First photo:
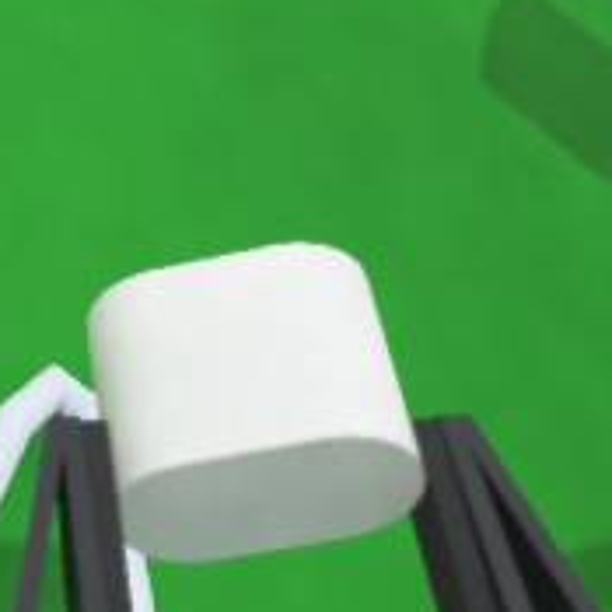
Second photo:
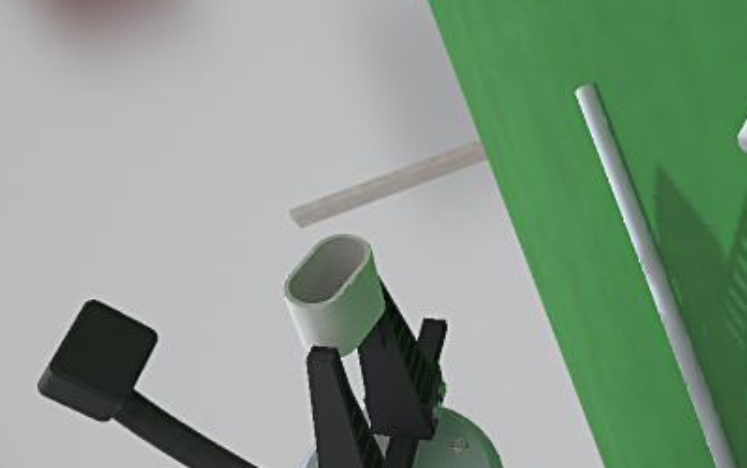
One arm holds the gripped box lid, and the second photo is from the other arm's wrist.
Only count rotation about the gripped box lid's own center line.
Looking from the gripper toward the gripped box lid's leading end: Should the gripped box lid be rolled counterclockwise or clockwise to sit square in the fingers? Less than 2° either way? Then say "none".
Clockwise
